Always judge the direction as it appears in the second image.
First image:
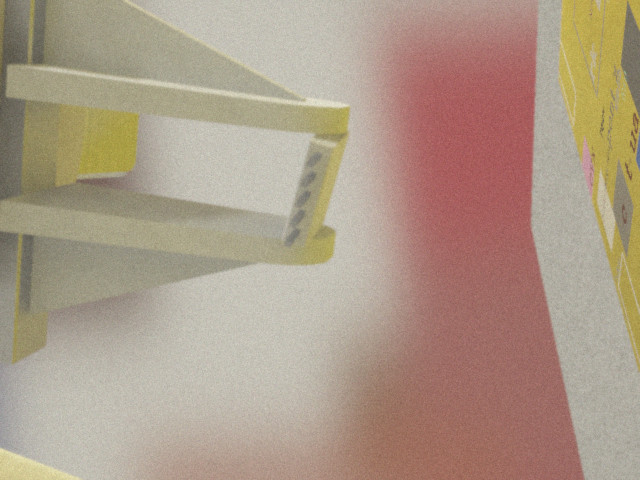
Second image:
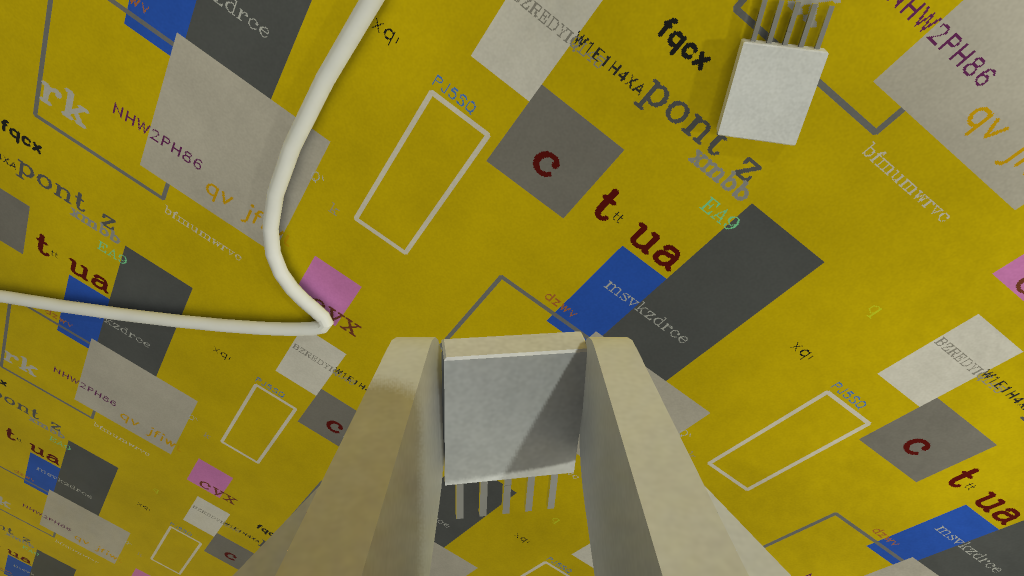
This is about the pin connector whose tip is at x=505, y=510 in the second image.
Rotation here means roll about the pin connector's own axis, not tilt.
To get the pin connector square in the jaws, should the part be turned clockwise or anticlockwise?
clockwise
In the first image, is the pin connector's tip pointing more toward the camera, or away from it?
toward
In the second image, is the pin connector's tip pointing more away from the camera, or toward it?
away
